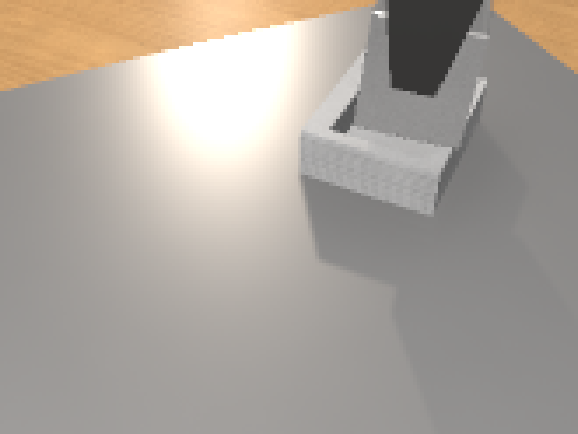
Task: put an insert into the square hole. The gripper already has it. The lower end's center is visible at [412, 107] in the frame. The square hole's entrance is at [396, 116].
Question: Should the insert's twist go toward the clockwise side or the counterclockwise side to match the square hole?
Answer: clockwise

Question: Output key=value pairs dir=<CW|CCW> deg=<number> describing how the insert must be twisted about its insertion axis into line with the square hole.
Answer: dir=CW deg=12

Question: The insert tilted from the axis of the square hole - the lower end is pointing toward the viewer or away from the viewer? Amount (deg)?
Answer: 2° away

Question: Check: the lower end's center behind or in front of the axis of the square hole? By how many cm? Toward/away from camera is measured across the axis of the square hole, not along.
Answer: Unclear from this view: probably between 0.70 cm in front and 0.20 cm behind. I'd look again from closer, or from another side.

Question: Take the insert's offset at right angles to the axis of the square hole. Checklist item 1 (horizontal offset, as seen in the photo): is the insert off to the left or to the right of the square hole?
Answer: Right

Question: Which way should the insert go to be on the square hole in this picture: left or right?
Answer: left

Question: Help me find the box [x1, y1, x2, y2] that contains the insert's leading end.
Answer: [355, 70, 464, 149]

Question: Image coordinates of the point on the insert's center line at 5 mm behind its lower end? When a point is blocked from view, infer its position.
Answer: [415, 97]

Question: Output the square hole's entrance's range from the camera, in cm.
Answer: 29.9 cm

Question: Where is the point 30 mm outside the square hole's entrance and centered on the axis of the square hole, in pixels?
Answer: [405, 47]

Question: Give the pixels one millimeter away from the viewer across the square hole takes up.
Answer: 1.6

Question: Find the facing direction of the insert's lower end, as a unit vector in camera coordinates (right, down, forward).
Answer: [-0.15, 0.78, 0.61]

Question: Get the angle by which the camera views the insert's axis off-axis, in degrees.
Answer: 53

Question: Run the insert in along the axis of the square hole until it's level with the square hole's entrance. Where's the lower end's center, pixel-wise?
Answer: [411, 119]

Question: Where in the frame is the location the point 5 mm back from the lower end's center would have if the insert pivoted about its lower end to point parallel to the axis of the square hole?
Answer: [414, 96]
